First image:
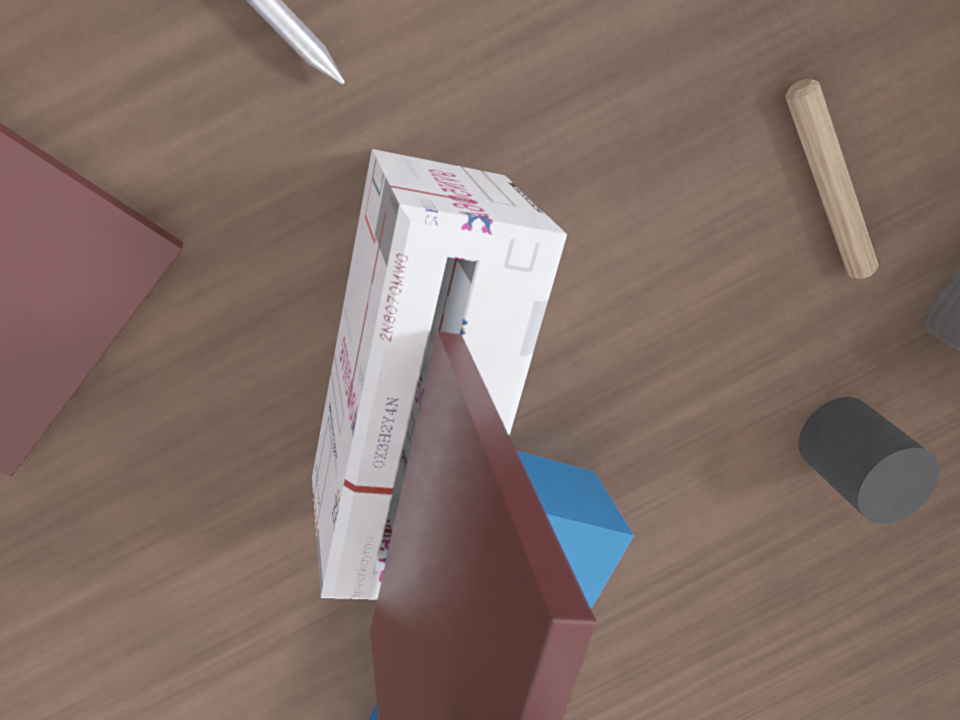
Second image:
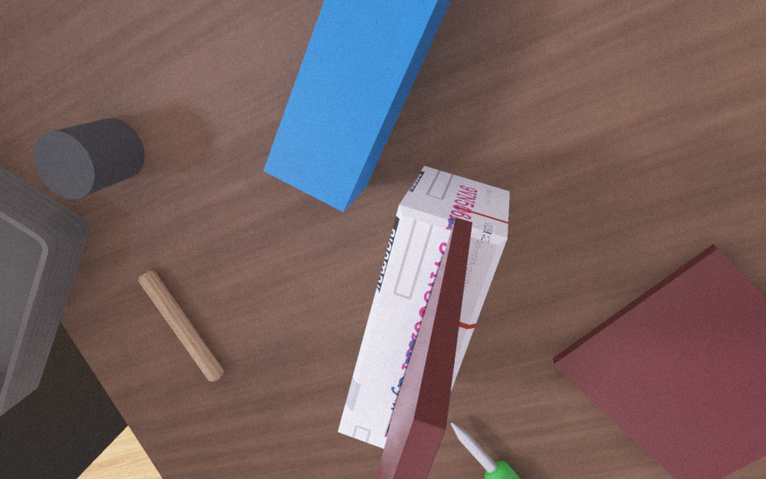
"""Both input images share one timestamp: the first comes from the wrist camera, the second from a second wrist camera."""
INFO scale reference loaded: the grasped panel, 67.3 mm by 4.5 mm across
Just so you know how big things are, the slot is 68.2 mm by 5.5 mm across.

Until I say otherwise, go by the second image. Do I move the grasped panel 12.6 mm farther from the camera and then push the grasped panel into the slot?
No. Swing the grasped panel's tail end 2° left and 2° closer to the camera, pivoting on its leading end. Then make that move, and guide it straight in.
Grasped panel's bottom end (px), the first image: [412, 493]
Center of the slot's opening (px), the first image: [422, 429]
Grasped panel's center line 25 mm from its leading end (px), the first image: [430, 576]
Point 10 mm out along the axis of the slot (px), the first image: [431, 458]
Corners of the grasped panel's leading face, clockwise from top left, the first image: [437, 330], [461, 334], [391, 632], [369, 631]
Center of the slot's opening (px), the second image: [420, 355]
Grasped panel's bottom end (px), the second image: [429, 324]
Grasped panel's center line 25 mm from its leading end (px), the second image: [417, 379]
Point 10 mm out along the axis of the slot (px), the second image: [415, 374]
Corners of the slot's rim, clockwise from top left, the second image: [443, 252], [463, 258], [401, 441], [385, 436]
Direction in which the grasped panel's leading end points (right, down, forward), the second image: [0.19, -0.40, 0.89]
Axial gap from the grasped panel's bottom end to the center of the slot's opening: 2.5 mm
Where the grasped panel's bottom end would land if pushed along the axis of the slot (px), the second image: [430, 319]
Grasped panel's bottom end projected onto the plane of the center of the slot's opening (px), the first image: [410, 485]
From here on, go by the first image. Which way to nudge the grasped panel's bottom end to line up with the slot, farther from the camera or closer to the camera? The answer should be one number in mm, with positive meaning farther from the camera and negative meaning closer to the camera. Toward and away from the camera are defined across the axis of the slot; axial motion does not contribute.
-11.6
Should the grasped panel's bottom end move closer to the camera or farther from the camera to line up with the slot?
Closer
